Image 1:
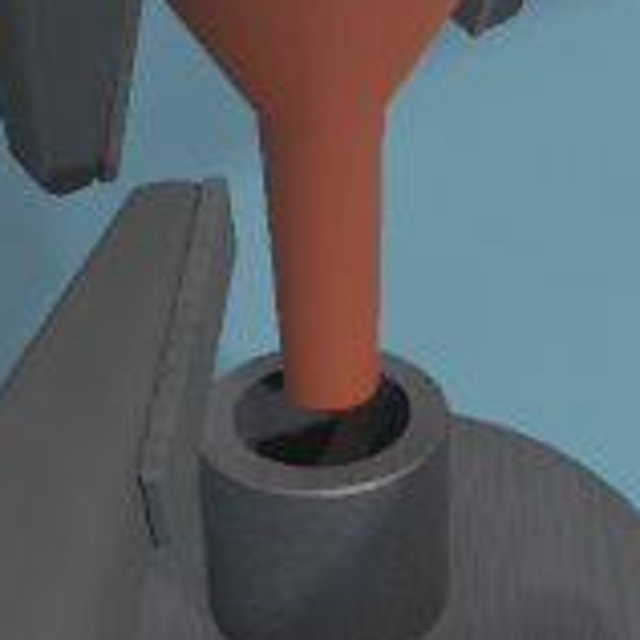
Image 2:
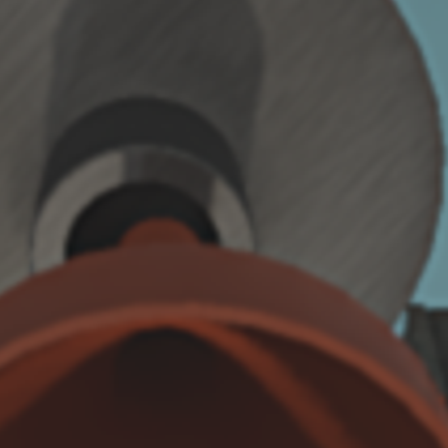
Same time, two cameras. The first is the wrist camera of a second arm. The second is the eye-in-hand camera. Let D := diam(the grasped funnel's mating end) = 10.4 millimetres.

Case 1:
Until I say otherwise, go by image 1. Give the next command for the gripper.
It's lined up and straight, so push it straight in.
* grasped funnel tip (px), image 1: (331, 381)
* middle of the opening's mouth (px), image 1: (322, 412)
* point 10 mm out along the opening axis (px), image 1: (318, 318)
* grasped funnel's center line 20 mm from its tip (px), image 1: (323, 186)
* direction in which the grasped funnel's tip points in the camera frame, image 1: [-0.03, 0.86, 0.50]
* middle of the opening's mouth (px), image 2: (143, 258)
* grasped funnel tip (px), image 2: (160, 260)
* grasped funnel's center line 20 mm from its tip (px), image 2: (163, 341)
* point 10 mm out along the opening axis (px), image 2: (143, 295)
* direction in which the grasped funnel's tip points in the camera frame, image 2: [0.00, -0.38, 0.93]
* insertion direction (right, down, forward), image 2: [0.00, -0.37, 0.93]
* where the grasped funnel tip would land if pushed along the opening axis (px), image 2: (159, 252)
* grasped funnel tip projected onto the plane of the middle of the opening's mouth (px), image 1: (331, 401)
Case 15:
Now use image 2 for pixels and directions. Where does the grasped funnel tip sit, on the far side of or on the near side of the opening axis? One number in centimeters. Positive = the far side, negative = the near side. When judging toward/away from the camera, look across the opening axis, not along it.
-0.06
